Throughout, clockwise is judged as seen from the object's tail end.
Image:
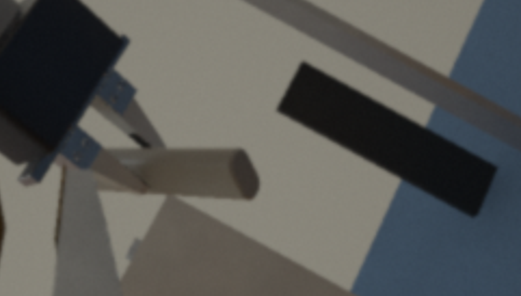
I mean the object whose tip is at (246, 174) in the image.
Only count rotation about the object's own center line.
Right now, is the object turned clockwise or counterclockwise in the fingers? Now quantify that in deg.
Counterclockwise, 12°
